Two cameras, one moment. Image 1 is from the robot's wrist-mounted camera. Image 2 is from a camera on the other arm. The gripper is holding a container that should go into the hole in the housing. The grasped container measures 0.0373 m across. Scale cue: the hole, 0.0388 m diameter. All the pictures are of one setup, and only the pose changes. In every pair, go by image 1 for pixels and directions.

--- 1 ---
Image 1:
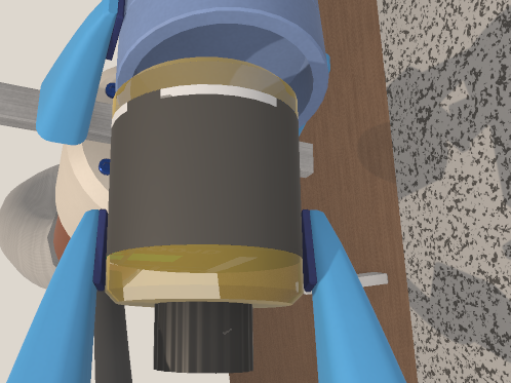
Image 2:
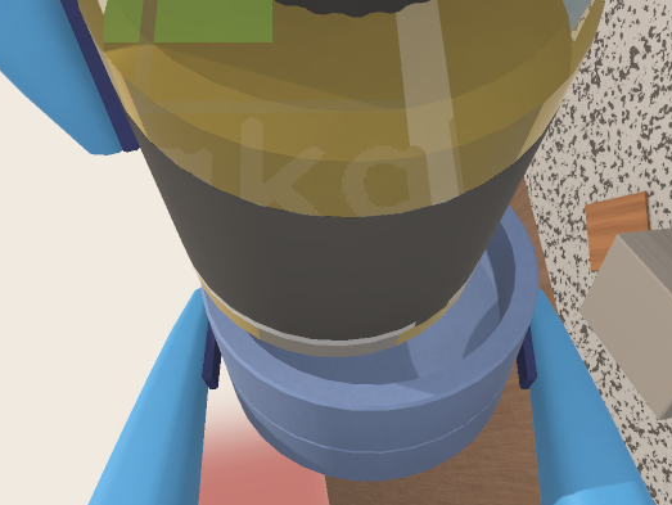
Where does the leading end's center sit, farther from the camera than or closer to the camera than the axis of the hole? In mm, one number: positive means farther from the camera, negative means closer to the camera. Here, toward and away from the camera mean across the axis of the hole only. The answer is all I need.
-3.4

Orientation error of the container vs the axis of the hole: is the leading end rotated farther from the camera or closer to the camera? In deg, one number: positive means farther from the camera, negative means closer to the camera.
-13

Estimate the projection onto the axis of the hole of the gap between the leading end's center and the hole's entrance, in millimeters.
4.0 mm

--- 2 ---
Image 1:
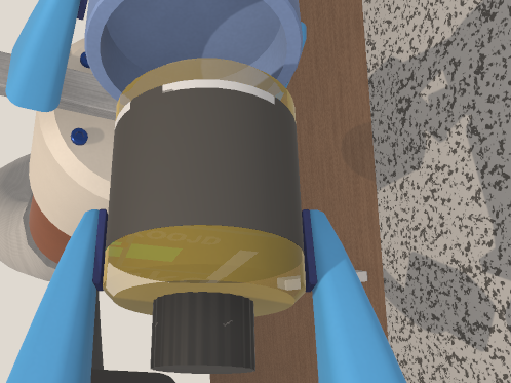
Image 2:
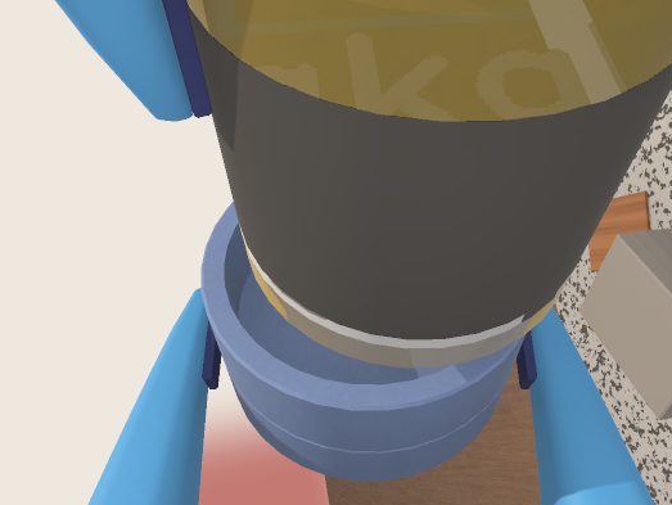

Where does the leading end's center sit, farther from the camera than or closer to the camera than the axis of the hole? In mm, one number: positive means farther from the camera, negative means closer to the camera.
5.4

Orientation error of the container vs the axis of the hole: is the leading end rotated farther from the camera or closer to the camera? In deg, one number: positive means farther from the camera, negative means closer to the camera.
-4

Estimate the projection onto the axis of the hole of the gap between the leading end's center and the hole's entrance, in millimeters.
9.2 mm

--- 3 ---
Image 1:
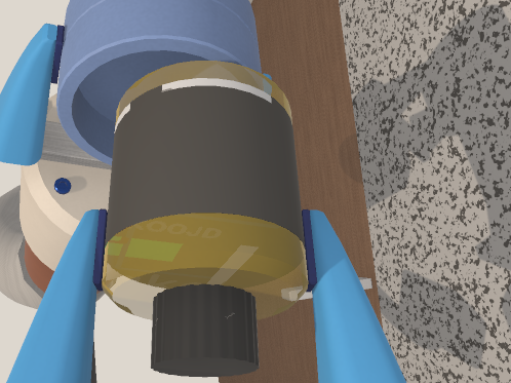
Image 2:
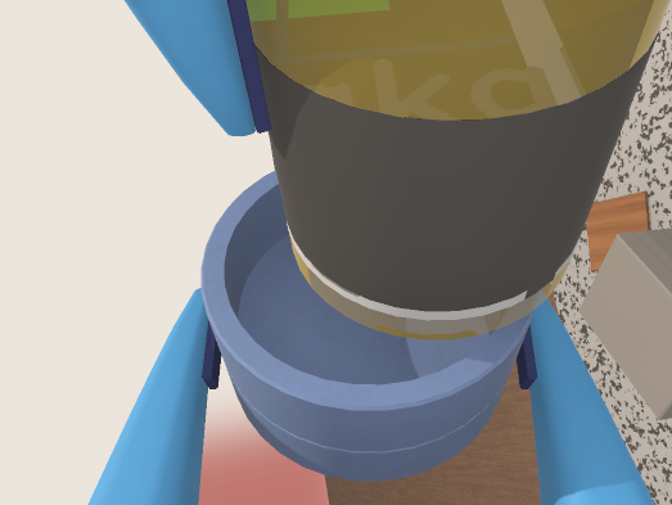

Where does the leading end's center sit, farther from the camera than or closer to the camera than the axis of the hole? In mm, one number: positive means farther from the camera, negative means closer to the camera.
-0.8

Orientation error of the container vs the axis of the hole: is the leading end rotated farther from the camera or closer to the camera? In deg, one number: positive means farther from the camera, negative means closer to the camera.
0

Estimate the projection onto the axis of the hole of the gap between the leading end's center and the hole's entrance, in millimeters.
0.8 mm
